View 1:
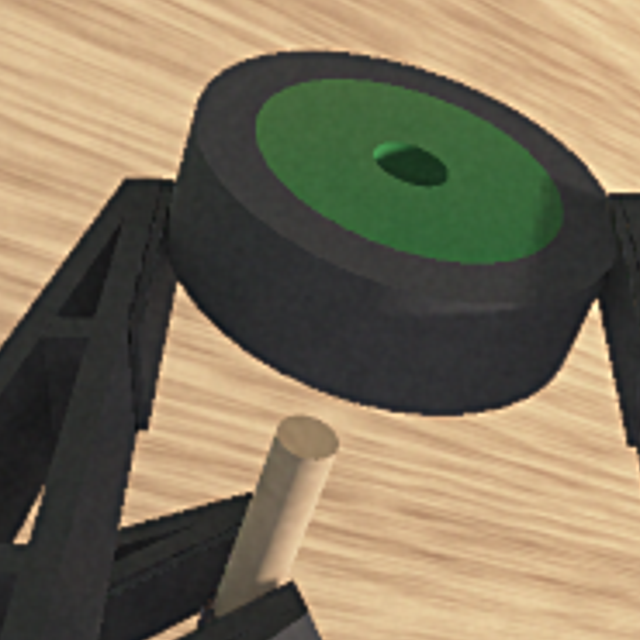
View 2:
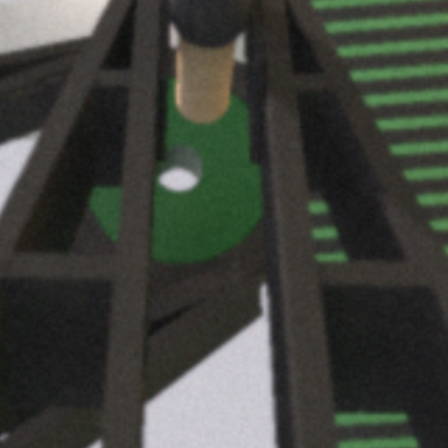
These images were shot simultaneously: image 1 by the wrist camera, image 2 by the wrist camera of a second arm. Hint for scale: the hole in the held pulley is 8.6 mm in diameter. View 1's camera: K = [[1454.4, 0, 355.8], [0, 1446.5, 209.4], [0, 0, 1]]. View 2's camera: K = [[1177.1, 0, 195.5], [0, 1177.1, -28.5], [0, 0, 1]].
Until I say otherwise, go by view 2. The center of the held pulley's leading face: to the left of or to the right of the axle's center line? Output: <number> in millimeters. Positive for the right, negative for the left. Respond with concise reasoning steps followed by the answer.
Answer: Leading end at (179, 167), axle at (202, 99)
Gap along the axis ≈ 29.6 mm
Pushed straight on, it lands at (181, 113)
Its miss has a component of 20.4 px to the left
Scale that way ≈ 6.22 px/mm
Offset = 20.4 / 6.22 = 3.3 mm
=> -3.3

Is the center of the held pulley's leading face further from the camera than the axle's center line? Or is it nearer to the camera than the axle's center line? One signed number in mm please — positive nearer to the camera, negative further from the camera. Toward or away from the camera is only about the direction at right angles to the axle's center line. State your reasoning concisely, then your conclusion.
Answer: View 2: leading end at (179, 167), axle at (202, 99)
View 1: leading end at (369, 274), axle at (308, 437)
Let g be the gap along the axis, d the offset away from view 2's camera, and s the offset to the right in view 2
s ≈ -3.3 mm
In view 2 it looks 12.7 mm out along the axis: 0.34 g - 0.94 d - 0.02 s = 12.7
In view 1 it looks 19.9 mm out along the axis: 0.76 g + 0.41 d + 0.5 s = 19.9
Solving: g = 29.8 mm, d = -2.7 mm
=> +2.7

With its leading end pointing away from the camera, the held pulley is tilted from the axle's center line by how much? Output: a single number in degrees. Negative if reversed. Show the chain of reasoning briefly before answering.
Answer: Leading end at (179, 167)
10 mm back along its center line: (178, 182)
If it were straight, that would be at (178, 182)
The difference has a component of 0.2 px nearer to the camera
At about 5.13 px/mm, that's 0.2 / 5.13 = 0.0 mm
Its back end leans asin(0.0 / 10) = 0° that way
=> 0
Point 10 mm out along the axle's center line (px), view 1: (329, 379)
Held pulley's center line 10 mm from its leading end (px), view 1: (396, 205)
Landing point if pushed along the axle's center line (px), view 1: (300, 457)
